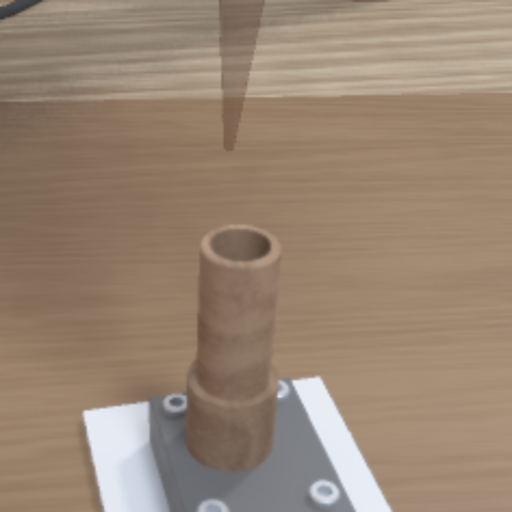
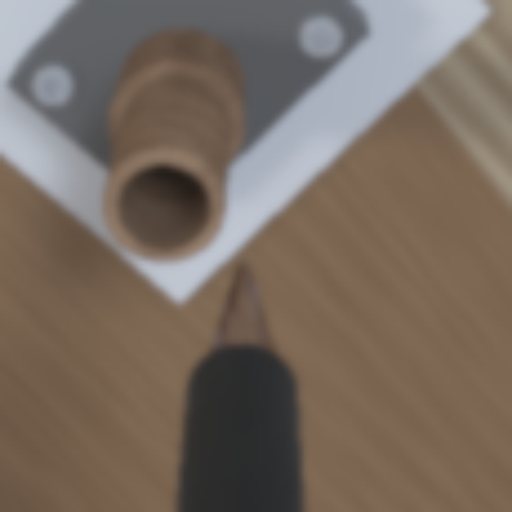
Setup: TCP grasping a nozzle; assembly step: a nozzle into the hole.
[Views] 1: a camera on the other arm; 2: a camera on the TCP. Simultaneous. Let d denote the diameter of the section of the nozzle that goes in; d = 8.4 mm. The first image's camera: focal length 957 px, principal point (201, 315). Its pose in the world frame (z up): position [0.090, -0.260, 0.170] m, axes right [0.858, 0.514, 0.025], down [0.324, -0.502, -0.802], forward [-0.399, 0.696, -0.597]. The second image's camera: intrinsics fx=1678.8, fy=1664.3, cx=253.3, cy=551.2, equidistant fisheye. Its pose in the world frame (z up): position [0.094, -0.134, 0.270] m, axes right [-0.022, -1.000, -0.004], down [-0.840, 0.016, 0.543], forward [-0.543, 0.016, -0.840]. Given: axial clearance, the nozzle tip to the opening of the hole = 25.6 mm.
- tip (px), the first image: (228, 148)
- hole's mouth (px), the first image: (240, 244)
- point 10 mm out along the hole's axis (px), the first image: (243, 199)
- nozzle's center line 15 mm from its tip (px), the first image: (235, 65)
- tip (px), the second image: (244, 269)
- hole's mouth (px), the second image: (164, 207)
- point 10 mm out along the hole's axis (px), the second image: (159, 236)
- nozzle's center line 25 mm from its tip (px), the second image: (242, 358)
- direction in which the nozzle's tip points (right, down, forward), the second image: [0.00, -0.51, 0.86]
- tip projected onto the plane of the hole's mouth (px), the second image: (246, 191)
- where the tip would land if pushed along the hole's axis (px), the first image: (222, 273)
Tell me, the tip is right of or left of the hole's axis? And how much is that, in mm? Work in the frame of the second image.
10 mm right
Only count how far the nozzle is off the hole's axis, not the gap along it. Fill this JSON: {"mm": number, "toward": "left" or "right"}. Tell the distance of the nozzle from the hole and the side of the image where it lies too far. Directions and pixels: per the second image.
{"mm": 10, "toward": "right"}
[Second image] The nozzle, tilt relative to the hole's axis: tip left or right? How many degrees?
0 deg
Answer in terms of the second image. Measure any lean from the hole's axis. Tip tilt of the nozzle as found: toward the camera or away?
As found, the tip is tilted 3° away from the camera.
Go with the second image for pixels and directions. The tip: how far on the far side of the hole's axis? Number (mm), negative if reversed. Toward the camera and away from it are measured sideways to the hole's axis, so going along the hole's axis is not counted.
-3
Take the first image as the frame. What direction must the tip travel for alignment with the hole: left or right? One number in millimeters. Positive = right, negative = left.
3
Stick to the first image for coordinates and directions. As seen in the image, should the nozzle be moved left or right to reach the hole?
Right
